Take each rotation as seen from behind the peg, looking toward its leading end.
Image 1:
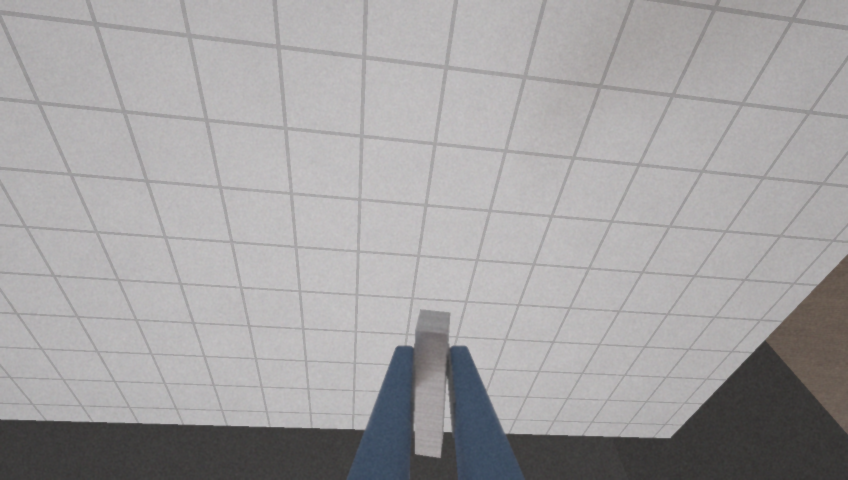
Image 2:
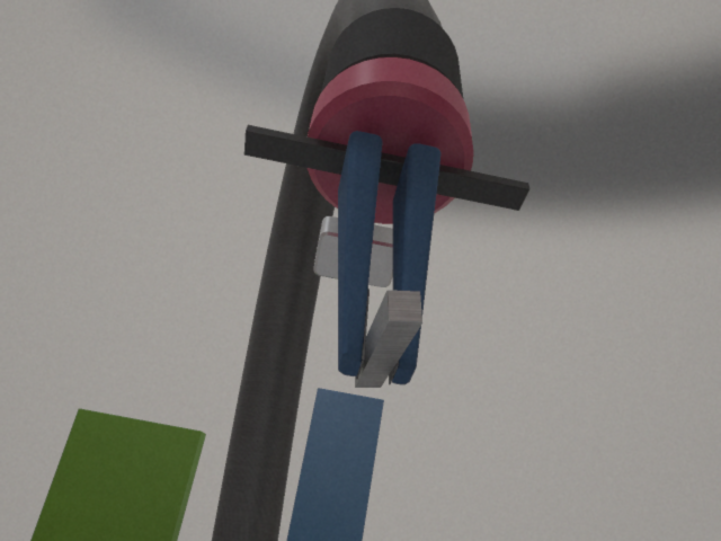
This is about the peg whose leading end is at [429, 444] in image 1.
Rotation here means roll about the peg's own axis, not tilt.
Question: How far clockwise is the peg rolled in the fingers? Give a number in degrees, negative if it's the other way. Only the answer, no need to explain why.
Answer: 8
